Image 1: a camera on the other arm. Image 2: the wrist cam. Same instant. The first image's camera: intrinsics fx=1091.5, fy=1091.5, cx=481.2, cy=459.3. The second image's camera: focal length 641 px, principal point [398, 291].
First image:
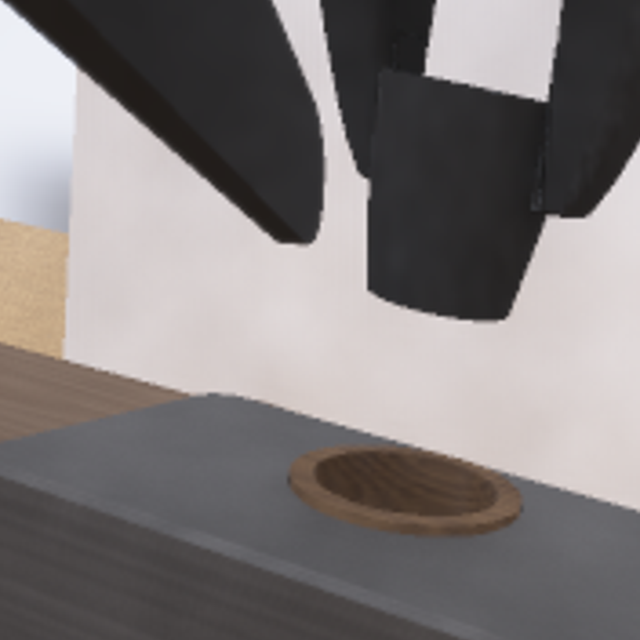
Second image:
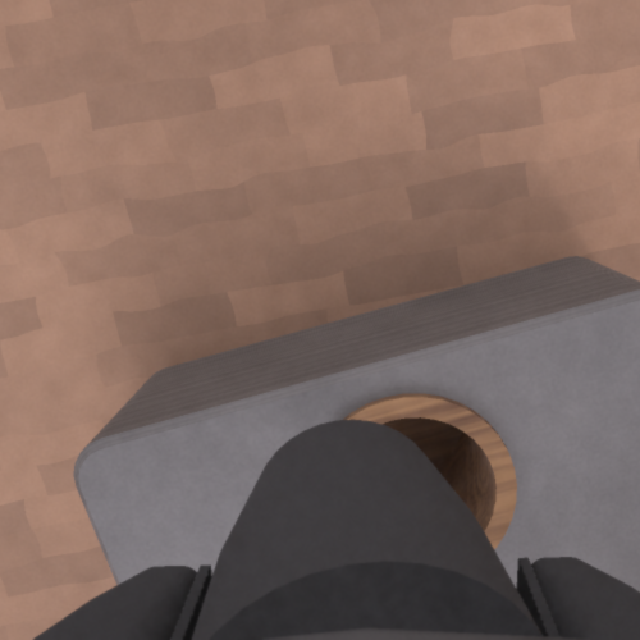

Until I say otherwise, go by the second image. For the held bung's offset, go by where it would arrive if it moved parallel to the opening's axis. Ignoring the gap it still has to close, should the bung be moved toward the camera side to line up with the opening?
No
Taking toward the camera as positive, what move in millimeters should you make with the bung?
-16.8 mm
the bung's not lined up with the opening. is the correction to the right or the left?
to the right
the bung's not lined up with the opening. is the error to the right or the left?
to the left
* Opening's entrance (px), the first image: [407, 481]
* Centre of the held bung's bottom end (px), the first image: [438, 300]
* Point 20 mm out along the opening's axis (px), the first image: [422, 374]
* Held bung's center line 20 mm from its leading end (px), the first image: [459, 194]
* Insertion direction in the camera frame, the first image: [-0.15, 0.94, 0.29]
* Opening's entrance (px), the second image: [412, 496]
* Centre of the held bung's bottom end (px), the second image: [347, 506]
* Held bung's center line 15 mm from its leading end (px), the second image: [354, 570]
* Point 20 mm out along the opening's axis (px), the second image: [423, 558]
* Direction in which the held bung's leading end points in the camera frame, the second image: [-0.13, -0.20, 0.97]
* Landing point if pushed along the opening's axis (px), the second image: [349, 423]
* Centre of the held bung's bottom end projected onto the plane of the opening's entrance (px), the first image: [416, 450]
